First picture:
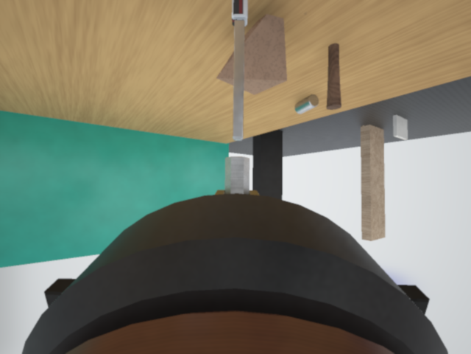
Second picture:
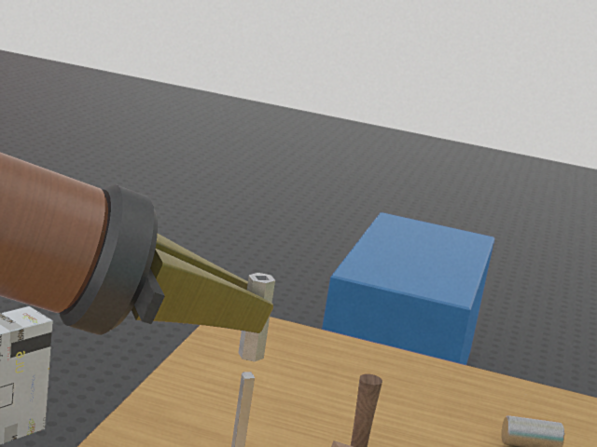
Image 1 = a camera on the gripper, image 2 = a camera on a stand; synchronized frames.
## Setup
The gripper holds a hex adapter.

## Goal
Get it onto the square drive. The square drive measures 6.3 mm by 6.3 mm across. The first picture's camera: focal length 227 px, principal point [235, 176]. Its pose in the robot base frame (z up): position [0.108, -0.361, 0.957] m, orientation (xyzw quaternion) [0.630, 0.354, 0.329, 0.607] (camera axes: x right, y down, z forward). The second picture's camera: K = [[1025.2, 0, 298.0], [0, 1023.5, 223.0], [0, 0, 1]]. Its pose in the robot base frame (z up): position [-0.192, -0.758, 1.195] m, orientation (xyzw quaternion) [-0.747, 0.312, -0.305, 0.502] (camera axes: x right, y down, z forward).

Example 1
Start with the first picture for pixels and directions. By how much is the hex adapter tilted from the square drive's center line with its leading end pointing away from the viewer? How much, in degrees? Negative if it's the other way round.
0
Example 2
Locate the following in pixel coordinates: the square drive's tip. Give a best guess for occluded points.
[237, 139]
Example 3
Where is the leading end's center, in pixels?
[237, 157]
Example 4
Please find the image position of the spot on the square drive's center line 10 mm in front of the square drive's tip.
[237, 156]
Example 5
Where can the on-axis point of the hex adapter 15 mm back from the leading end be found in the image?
[237, 182]
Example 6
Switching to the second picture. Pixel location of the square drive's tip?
[248, 373]
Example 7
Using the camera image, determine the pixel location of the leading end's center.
[250, 356]
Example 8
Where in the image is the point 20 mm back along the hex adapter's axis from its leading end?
[255, 324]
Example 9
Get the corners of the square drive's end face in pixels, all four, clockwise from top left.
[242, 371], [251, 371], [254, 375], [245, 375]
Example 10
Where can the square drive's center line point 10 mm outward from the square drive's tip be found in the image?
[250, 357]
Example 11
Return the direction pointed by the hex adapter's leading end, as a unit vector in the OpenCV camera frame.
[-0.14, 0.94, 0.31]
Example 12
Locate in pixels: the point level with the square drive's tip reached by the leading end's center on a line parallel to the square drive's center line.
[248, 373]
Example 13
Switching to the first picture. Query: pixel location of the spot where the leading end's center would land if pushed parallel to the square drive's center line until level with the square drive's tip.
[237, 139]
